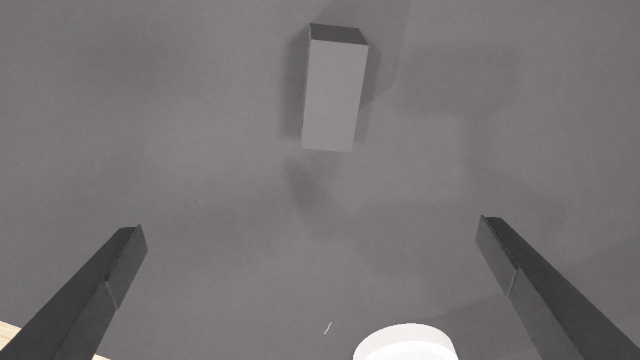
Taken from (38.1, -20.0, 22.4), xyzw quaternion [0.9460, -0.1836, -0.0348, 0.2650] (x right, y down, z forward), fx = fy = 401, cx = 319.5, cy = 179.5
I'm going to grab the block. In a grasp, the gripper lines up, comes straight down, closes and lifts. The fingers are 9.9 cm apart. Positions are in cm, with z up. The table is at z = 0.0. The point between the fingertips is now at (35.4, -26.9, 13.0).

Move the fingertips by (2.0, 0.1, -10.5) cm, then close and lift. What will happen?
It's held firmly, and lifts cleanly.

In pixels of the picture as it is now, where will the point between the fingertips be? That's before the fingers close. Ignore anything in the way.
(345, 91)

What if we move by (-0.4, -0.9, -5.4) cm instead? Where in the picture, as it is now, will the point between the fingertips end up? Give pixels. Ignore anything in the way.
(309, 170)

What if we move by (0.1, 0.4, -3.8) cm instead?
(308, 160)

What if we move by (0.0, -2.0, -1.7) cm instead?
(332, 242)

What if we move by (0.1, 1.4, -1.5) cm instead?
(298, 169)

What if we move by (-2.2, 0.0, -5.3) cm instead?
(261, 169)

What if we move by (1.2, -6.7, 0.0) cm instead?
(409, 353)

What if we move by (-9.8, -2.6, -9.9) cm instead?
(170, 211)
